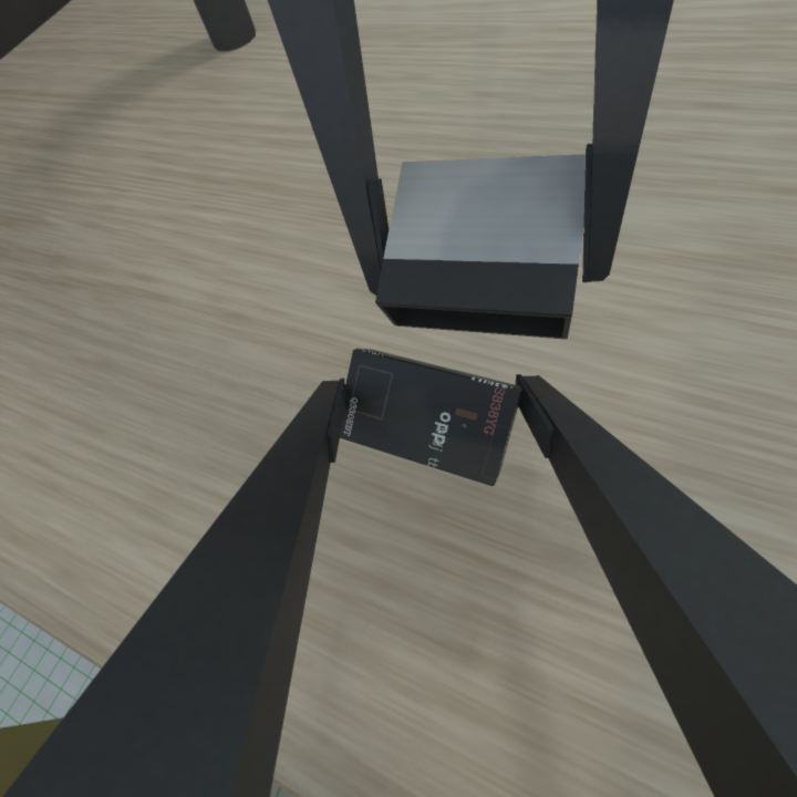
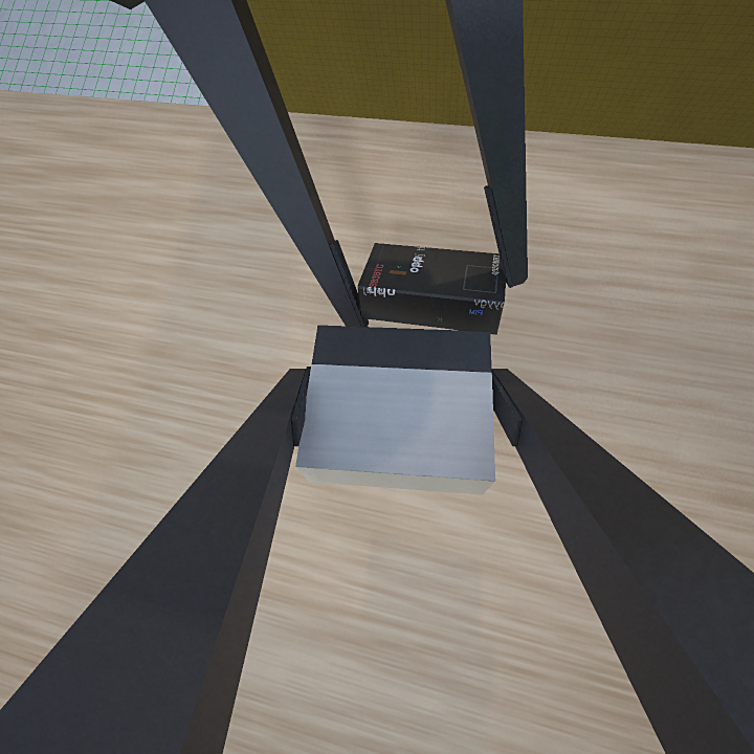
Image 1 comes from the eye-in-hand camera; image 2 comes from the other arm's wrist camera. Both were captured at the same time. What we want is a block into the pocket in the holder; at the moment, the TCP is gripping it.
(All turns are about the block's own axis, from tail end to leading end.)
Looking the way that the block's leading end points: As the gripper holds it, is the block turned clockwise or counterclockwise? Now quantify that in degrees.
counterclockwise, 18 degrees
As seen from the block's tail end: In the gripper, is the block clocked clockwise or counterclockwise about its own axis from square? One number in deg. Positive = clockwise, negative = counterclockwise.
-18
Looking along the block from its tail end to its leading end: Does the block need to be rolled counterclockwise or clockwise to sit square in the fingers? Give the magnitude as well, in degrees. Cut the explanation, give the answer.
clockwise, 18 degrees
